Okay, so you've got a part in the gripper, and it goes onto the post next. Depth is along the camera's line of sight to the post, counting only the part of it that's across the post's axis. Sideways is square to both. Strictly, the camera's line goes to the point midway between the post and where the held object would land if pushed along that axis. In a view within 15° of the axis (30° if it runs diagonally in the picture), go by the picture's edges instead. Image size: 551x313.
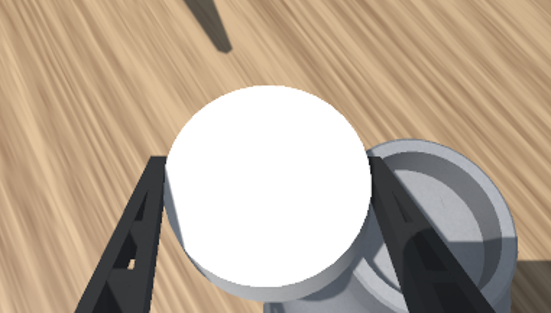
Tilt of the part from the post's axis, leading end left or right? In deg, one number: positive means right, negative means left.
10
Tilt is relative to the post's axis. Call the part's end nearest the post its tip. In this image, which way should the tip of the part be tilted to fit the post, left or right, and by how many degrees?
Left, 10 degrees
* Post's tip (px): (425, 222)
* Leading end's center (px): (269, 195)
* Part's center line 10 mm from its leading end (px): (264, 177)
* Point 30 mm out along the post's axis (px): (459, 180)
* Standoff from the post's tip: 5.1 mm
